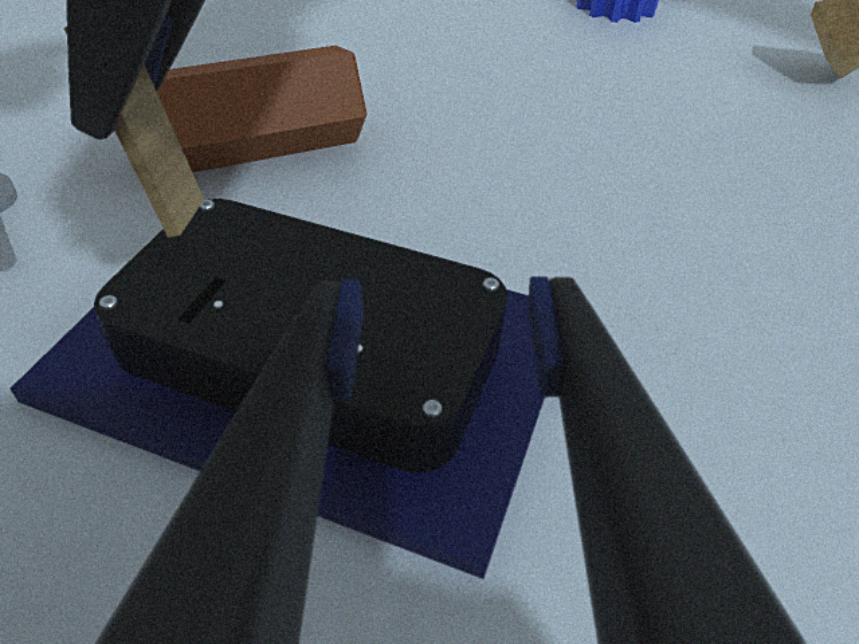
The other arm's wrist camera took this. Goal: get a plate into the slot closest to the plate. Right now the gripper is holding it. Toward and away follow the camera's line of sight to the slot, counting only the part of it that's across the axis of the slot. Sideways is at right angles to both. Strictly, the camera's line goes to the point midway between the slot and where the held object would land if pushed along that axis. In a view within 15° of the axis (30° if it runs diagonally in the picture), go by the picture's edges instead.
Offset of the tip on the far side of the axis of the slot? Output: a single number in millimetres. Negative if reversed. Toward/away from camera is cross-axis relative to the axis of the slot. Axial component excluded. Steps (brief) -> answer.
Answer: Tip at (186, 218), slot at (202, 299)
Gap along the axis ≈ 25.8 mm
Pushed straight in, it lands at (209, 302)
Its miss has a component of 4.1 px closer to the camera
Scale that way ≈ 2.76 px/mm
Offset = 4.1 / 2.76 = 1.5 mm
=> -1.5
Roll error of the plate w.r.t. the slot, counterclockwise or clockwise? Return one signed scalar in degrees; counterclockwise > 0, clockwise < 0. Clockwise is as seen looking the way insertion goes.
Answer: 18
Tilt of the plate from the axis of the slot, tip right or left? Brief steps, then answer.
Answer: Tip at (186, 218)
20 mm back along its center line: (146, 131)
If it were straight, that would be at (165, 137)
The difference has a component of 16.7 px left
At about 5.24 px/mm, that's 16.7 / 5.24 = 3.2 mm
Its upper end leans asin(3.2 / 20) = 9° that way, so its tip points right
=> right
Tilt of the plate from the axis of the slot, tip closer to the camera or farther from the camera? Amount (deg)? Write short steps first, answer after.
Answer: If it were straight, the plate would be seen about 54° from end-on
It's seen about 68° from end-on
Its upper end leans 68 - 54 = 14° farther from the camera, so its tip points closer to the camera
=> 14° closer
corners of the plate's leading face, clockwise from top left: (192, 201), (204, 199), (180, 236), (167, 238)
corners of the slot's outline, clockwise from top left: (215, 277), (226, 280), (189, 324), (176, 320)
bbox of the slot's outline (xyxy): [176, 277, 226, 324]
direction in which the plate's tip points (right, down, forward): [0.21, 0.78, 0.59]
